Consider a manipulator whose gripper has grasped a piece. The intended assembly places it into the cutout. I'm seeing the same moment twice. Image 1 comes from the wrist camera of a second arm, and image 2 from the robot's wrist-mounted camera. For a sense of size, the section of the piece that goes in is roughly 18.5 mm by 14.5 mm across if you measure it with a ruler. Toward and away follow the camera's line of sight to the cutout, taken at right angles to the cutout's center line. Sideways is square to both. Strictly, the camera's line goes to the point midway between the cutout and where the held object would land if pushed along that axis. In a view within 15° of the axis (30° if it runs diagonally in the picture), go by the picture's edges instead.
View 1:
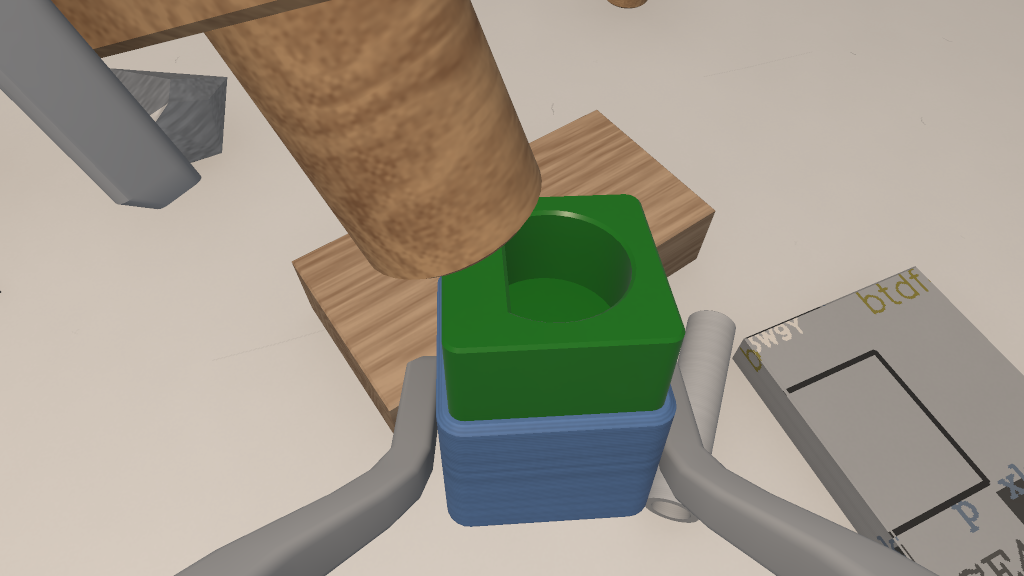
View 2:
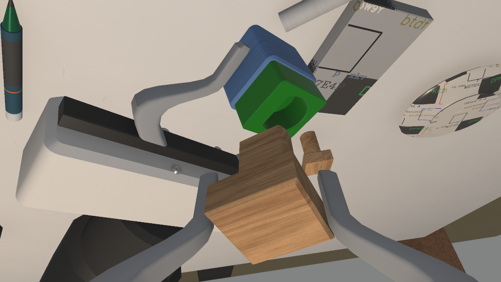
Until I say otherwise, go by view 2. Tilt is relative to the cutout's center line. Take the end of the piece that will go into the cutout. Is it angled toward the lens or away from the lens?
Away from the lens
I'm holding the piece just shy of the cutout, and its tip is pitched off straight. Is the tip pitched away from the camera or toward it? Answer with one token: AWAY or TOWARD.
AWAY
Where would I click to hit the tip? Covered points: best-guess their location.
[265, 142]
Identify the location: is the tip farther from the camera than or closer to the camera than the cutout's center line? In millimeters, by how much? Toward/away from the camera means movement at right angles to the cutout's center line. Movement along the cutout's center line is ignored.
Closer, 6 mm
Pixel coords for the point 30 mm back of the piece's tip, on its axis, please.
[270, 206]
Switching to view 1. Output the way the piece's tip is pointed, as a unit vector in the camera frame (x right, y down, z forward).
[0.35, 0.66, 0.67]
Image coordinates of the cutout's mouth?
[552, 261]
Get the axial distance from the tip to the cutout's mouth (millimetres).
13 mm
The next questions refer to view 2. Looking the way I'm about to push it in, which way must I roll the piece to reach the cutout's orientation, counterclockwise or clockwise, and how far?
Counterclockwise, 25°.
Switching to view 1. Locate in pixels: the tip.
[453, 214]
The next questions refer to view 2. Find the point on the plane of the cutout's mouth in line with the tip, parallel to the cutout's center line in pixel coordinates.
[255, 118]
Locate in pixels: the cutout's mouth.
[285, 115]
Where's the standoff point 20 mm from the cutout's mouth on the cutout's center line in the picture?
[305, 153]
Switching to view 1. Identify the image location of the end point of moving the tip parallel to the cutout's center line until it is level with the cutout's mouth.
[459, 304]
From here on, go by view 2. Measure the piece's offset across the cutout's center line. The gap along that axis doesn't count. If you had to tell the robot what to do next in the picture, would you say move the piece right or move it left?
I'd say move it right.
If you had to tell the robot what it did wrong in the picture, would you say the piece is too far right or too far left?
I'd say it's too far left.
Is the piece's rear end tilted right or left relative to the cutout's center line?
Left
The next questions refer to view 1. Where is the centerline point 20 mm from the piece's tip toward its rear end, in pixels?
[346, 20]
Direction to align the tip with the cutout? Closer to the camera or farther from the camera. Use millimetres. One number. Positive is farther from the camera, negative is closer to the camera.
+7
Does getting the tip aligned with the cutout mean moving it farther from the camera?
Yes
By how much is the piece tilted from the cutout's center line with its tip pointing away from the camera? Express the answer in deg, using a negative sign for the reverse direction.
+1
